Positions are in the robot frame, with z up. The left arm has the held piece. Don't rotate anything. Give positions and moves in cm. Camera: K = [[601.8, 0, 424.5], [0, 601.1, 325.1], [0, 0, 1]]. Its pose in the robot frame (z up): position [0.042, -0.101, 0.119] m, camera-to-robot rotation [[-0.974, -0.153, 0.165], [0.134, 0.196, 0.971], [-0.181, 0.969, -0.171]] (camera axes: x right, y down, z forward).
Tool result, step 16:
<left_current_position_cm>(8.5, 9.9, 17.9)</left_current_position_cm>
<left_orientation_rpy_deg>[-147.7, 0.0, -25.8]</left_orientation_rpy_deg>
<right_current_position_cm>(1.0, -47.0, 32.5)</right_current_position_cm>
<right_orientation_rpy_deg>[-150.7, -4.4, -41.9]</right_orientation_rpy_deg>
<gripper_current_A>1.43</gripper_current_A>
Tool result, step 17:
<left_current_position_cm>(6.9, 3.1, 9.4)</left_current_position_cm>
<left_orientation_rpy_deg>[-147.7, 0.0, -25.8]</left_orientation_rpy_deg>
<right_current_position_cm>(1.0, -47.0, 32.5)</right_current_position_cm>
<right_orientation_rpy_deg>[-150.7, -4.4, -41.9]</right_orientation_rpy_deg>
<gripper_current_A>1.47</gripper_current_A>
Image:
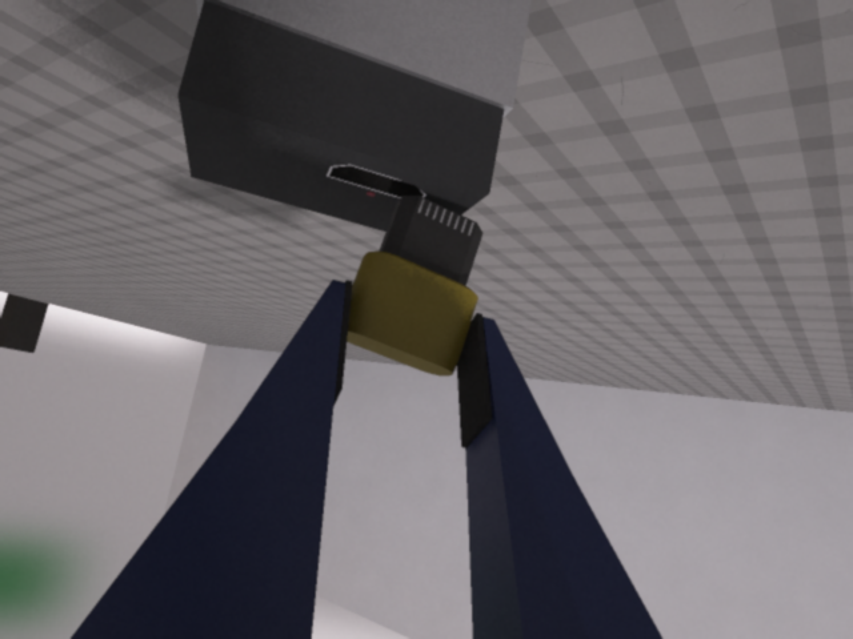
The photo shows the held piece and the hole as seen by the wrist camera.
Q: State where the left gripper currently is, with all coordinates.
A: (6.9, 3.1, 9.4)

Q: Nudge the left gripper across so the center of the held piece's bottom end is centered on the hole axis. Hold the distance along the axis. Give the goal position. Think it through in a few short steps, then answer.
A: Now at (6.9, 3.1, 9.4)
Move by (1.5, -0.7, 0.0)
x: 6.9 + 1.5 = 8.4
y: 3.1 - 0.7 = 2.4
z: 9.4 + 0.0 = 9.4
So: (8.4, 2.4, 9.4)

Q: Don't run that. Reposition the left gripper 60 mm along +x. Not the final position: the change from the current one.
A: (6.0, 0.0, 0.0)
